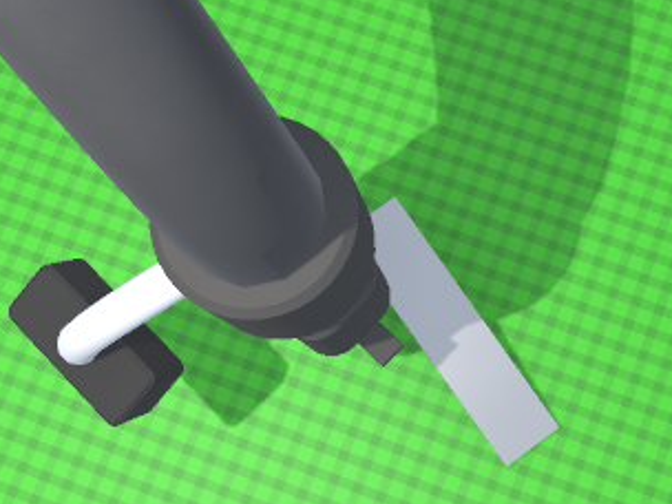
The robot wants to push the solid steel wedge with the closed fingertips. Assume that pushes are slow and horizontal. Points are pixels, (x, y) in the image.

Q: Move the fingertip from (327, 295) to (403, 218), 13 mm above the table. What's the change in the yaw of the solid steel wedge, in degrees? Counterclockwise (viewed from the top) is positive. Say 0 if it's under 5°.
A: -31
